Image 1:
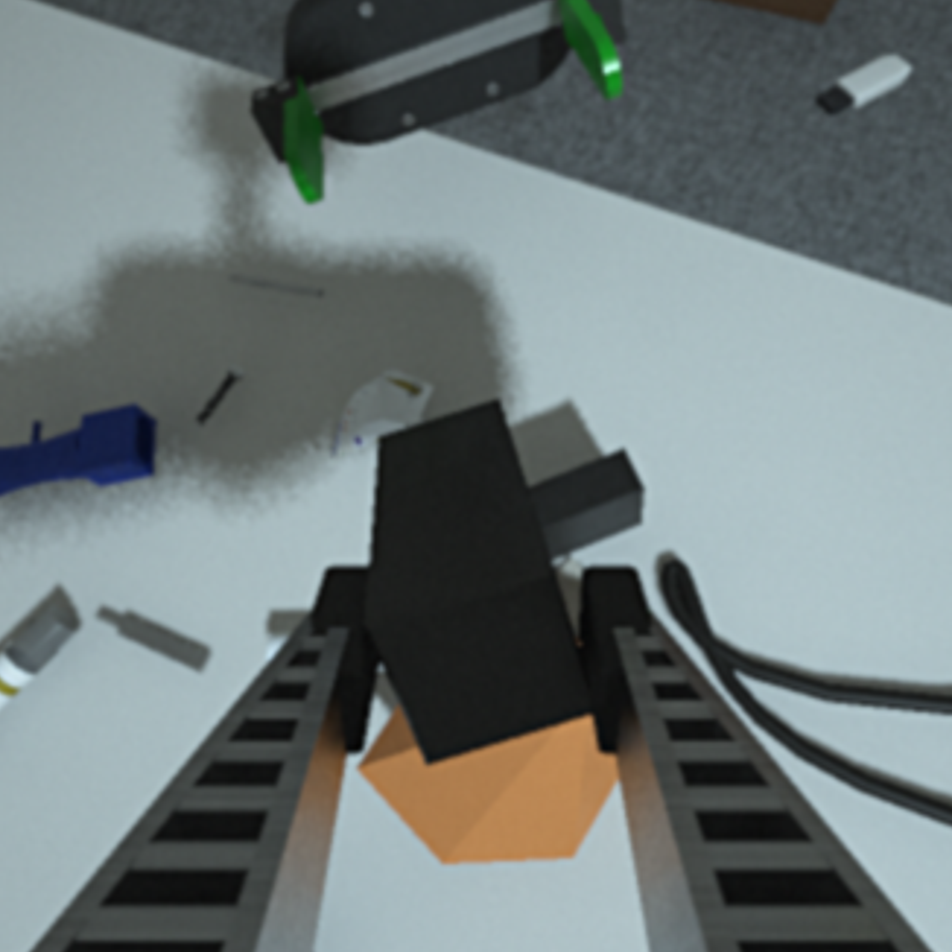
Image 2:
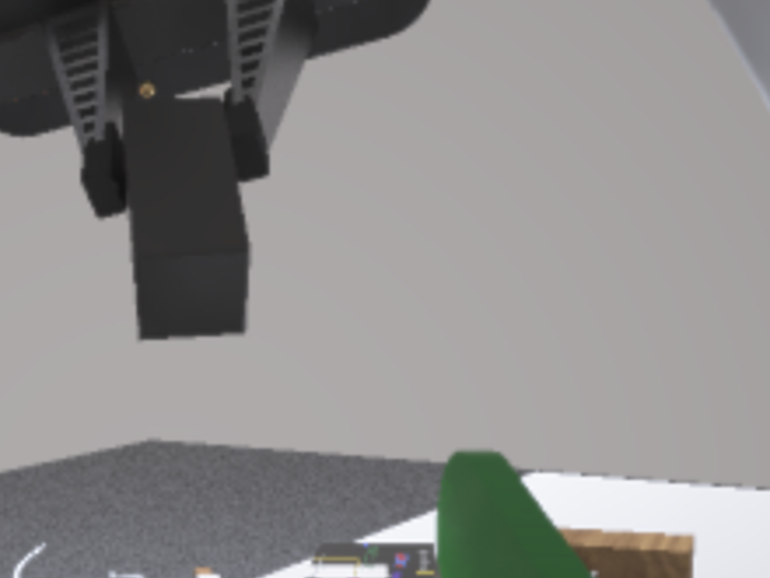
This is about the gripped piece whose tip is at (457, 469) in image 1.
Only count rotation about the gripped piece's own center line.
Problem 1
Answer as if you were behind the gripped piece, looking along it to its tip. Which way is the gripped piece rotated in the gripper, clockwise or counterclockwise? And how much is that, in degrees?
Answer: Counterclockwise, 17°

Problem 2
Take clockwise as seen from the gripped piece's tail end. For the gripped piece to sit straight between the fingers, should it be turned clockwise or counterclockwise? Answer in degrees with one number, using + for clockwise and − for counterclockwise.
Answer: 17

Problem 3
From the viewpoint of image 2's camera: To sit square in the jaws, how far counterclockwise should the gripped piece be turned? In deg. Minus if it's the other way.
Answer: 17

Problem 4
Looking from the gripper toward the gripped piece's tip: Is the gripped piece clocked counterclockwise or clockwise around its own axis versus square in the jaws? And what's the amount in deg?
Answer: Counterclockwise, 17°
